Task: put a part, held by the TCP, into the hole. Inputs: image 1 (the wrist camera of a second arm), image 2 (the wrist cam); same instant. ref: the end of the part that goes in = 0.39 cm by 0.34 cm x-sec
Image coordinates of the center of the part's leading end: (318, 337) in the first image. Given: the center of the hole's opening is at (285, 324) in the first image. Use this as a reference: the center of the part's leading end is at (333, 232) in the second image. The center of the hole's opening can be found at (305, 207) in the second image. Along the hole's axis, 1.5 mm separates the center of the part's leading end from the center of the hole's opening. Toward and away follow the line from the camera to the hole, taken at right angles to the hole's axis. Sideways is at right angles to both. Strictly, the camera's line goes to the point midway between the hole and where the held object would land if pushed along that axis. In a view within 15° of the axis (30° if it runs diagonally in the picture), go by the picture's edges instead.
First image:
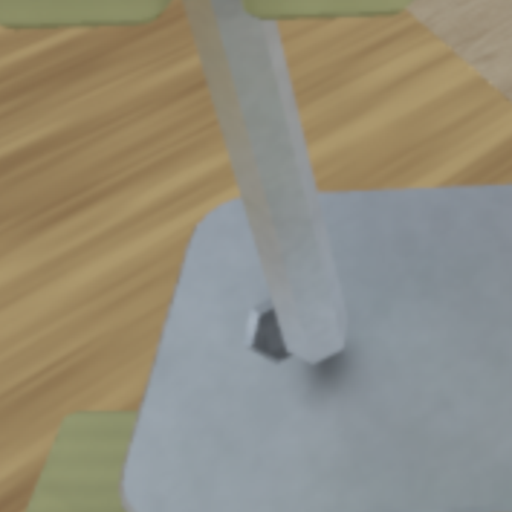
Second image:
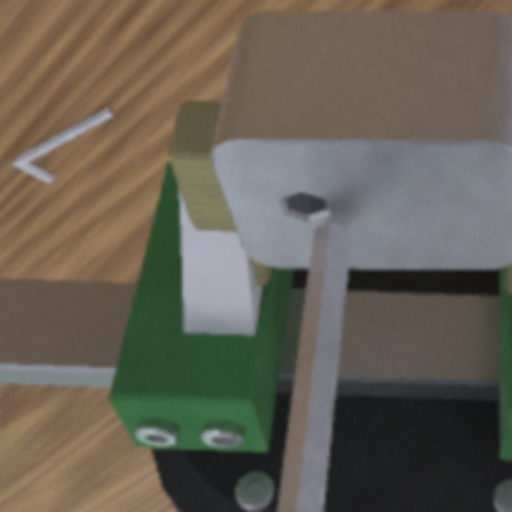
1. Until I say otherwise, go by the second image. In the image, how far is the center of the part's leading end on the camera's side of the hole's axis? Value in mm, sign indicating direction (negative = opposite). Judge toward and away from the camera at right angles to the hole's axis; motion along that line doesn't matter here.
-2
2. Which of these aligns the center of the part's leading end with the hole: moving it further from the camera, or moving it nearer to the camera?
nearer
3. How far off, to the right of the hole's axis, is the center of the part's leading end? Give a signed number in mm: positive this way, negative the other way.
3
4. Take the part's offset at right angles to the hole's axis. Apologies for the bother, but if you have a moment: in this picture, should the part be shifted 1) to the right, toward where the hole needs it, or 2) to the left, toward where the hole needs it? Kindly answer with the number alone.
2
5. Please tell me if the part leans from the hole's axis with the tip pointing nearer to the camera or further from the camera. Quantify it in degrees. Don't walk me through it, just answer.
0°
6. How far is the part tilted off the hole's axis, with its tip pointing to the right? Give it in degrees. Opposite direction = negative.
0
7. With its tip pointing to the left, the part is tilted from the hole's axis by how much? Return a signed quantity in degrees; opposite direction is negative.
0
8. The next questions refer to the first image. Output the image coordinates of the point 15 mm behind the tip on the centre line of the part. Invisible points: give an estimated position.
(274, 173)
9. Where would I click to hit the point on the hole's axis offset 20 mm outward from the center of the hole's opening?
(219, 102)
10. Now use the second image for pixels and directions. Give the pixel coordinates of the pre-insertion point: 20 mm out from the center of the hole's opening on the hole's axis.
(276, 410)
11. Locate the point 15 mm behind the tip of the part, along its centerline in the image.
(315, 381)
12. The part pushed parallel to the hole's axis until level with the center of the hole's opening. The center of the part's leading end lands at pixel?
(334, 218)
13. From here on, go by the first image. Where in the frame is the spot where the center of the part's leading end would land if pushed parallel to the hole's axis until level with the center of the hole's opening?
(322, 352)
